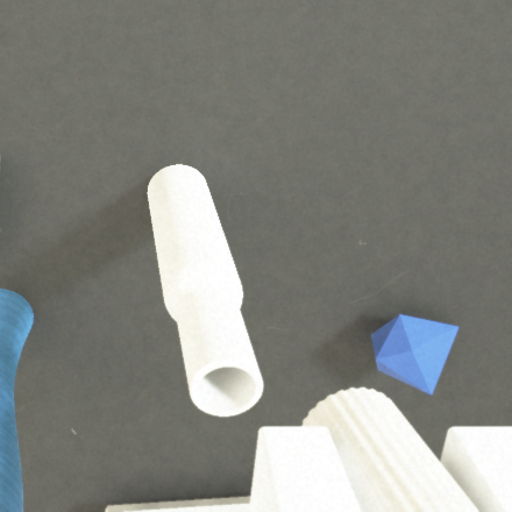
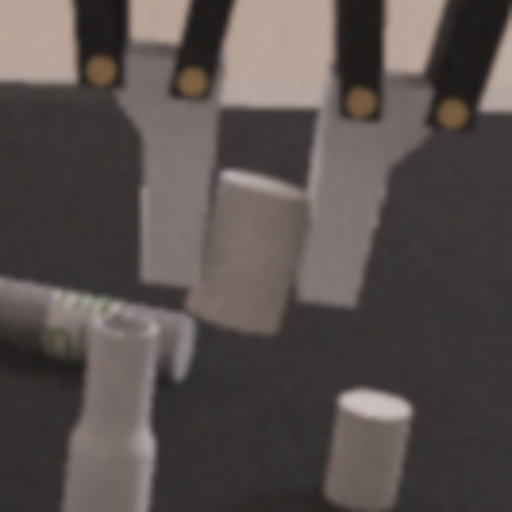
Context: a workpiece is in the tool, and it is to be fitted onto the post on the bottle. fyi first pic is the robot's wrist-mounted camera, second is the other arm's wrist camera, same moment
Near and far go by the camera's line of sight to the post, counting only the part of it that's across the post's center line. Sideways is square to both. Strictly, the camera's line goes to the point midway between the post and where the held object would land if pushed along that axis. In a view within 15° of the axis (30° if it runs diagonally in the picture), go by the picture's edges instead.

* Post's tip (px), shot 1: (226, 389)
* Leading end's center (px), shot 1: (348, 432)
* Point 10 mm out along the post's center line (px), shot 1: (239, 442)
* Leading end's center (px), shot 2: (231, 317)
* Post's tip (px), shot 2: (125, 324)
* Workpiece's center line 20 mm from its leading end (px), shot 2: (261, 210)
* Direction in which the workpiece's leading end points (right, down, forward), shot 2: [-0.25, 0.93, 0.28]
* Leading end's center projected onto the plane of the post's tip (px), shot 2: (228, 343)
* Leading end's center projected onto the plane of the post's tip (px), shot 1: (336, 406)

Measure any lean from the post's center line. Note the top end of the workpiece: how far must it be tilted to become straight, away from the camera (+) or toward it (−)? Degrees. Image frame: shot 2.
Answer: -5°

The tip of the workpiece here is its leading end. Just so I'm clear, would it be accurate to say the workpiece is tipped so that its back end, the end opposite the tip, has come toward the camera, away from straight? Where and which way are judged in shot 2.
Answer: No

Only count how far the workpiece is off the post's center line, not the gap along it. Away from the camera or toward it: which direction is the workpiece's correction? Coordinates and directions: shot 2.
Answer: Away from the camera.

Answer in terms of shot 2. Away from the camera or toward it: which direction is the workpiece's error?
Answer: Toward the camera.

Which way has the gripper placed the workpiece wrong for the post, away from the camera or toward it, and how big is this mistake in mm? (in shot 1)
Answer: Away from the camera, 10 mm.

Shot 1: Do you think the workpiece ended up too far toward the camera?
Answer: No

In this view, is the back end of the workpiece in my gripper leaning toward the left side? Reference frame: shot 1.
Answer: No

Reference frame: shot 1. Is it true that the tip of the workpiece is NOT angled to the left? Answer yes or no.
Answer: no
